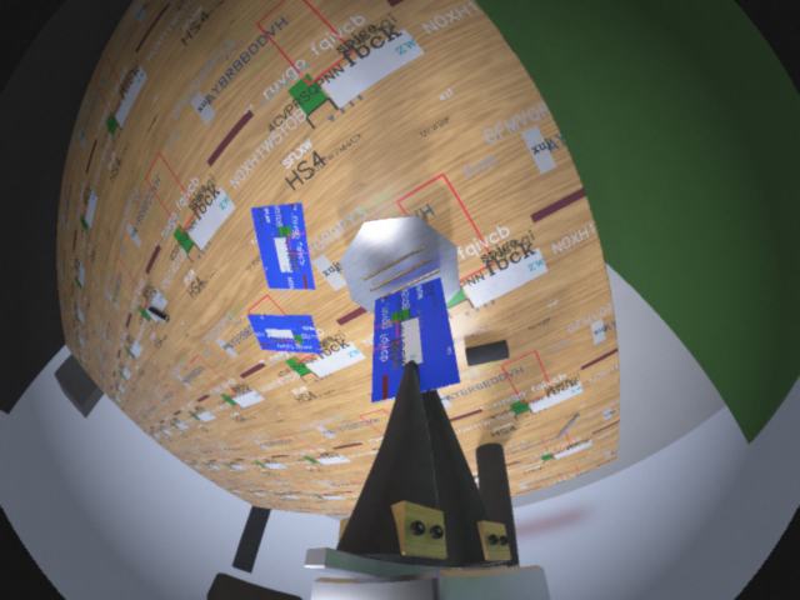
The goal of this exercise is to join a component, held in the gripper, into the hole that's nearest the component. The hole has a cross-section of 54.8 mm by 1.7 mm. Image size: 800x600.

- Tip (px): (406, 289)

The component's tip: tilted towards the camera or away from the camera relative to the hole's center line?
Towards

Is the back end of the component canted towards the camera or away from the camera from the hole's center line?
Away
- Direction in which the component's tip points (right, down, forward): [-0.03, -0.71, 0.71]
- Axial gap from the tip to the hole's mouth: 4.5 mm

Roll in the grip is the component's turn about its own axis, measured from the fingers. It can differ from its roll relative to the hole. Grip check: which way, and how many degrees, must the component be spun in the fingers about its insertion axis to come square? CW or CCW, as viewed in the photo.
CCW 23°

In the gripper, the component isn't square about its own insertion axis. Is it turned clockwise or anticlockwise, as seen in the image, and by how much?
clockwise, 23°

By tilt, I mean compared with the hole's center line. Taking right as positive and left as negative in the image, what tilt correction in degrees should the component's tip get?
8°

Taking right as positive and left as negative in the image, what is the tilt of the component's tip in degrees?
-8°
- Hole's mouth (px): (407, 285)
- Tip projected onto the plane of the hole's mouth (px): (407, 286)

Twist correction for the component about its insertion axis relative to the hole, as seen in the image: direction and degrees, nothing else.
counterclockwise 8°

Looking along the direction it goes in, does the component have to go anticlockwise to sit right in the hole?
Yes
